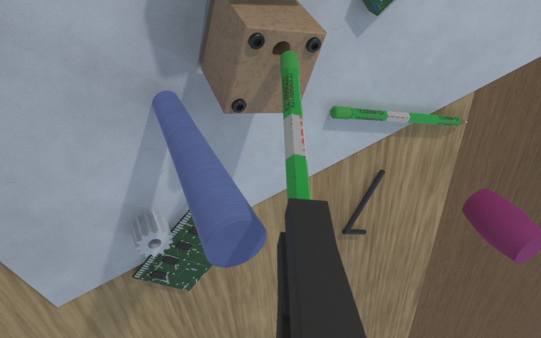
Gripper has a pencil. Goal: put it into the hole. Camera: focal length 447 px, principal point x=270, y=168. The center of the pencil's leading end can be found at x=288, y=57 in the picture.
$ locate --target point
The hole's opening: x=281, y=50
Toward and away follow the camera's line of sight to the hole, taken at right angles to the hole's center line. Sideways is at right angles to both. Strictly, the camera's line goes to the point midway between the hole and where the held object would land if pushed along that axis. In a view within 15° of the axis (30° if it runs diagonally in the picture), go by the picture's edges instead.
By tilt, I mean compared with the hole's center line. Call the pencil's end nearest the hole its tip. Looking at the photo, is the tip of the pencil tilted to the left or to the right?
To the right.
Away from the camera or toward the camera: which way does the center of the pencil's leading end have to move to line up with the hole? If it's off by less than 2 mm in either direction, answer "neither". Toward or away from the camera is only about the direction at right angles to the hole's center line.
toward
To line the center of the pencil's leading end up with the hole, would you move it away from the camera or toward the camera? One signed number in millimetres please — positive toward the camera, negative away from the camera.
3
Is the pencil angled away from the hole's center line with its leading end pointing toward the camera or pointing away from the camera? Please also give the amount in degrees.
away, 13°
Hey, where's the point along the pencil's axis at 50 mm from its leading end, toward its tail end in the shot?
x=294, y=135
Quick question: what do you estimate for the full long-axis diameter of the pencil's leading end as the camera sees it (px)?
13 px
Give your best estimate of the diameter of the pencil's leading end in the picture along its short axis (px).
12 px
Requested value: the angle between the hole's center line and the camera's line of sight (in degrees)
39°
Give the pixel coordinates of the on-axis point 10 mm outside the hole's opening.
x=290, y=62
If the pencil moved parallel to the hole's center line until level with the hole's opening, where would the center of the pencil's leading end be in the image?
x=285, y=53
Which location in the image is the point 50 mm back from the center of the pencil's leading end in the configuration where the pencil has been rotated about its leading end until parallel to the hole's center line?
x=345, y=131
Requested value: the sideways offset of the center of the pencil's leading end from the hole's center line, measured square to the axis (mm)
3 mm
